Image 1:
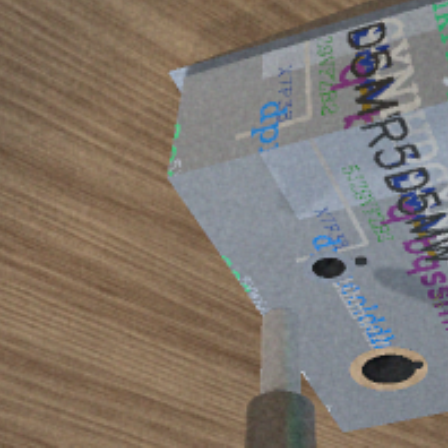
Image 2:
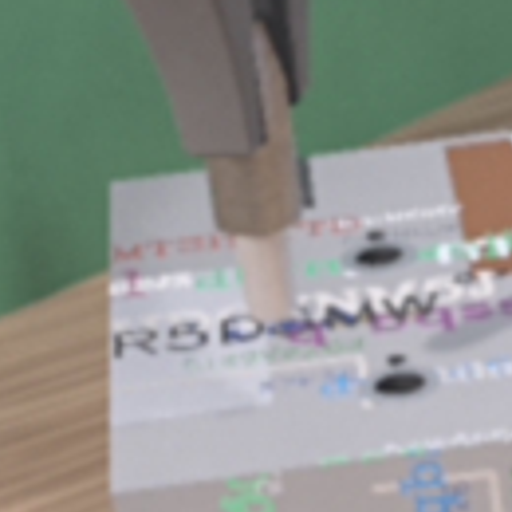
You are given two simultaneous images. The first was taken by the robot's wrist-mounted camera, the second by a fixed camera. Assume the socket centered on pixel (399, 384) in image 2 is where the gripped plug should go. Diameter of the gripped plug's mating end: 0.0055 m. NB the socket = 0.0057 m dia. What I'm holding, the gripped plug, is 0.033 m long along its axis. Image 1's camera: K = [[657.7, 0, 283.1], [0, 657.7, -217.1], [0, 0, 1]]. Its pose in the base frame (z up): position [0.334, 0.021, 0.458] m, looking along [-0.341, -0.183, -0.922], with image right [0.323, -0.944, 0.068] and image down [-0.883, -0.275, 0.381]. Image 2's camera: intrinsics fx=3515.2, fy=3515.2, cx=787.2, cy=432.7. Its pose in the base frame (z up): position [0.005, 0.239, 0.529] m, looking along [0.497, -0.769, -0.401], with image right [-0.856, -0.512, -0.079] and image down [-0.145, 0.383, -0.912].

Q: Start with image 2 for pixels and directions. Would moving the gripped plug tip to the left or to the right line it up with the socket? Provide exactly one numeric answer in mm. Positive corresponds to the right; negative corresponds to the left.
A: 12
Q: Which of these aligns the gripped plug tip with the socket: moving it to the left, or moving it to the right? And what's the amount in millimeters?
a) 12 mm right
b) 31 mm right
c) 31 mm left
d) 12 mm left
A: a
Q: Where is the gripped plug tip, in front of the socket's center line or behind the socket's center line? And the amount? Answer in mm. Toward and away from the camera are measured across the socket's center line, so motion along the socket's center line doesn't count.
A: in front, 4 mm
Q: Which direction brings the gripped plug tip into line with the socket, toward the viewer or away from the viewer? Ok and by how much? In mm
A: away, 4 mm
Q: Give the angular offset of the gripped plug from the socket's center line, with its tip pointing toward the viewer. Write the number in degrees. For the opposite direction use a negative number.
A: 0.0
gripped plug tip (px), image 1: (280, 313)
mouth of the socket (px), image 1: (328, 267)
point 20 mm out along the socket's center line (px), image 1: (337, 420)
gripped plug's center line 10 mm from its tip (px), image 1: (280, 399)
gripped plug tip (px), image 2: (273, 315)
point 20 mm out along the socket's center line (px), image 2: (377, 212)
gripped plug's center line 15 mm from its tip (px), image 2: (253, 182)
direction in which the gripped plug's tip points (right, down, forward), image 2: [0.07, 0.88, 0.47]
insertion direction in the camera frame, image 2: [0.07, 0.88, 0.47]
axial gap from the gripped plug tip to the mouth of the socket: 12 mm
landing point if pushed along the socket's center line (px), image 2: (288, 416)
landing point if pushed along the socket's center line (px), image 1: (281, 230)
